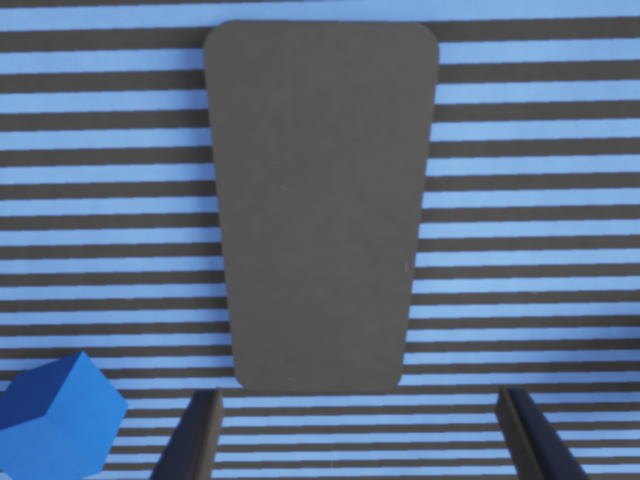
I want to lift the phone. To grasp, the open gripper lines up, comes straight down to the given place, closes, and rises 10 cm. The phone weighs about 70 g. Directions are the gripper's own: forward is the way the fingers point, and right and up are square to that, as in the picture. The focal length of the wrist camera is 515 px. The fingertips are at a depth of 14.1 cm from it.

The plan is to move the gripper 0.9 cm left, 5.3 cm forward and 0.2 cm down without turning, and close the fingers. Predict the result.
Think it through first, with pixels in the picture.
Open fingertips: (223, 293) and (428, 292)
Their height above the table: 1.4 cm
Way in: clear.
Between the pads: nothing. They close 0.5 cm short of it.
Answer: The fingers miss it, and close on air.
